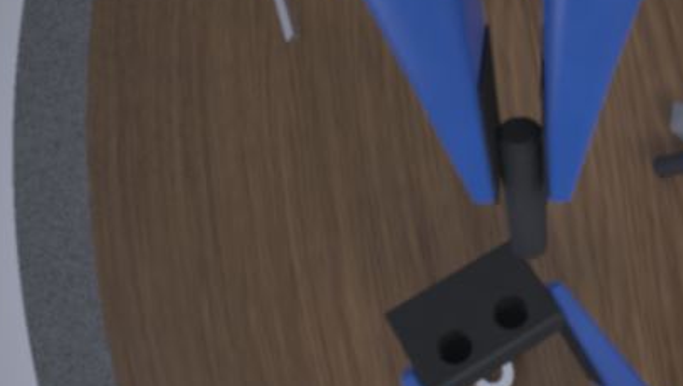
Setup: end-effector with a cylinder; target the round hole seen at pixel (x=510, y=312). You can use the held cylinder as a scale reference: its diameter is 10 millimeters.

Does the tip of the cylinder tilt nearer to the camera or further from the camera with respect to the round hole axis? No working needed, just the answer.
nearer

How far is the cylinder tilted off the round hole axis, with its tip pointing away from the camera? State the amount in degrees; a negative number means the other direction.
-4

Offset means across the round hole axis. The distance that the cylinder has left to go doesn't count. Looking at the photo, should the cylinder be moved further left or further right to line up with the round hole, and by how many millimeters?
Further left, 7.8 mm

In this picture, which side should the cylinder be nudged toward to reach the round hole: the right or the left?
It should be nudged toward the left.

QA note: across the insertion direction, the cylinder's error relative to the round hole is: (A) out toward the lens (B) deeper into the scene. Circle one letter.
B

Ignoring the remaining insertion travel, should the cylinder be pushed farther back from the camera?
No.

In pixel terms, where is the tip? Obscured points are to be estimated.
(529, 245)

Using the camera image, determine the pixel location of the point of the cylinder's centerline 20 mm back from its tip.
(526, 207)

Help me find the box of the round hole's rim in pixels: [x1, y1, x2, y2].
[492, 295, 528, 329]

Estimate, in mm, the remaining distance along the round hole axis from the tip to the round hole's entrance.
14.7 mm

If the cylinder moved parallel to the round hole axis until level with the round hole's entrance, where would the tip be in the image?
(531, 265)
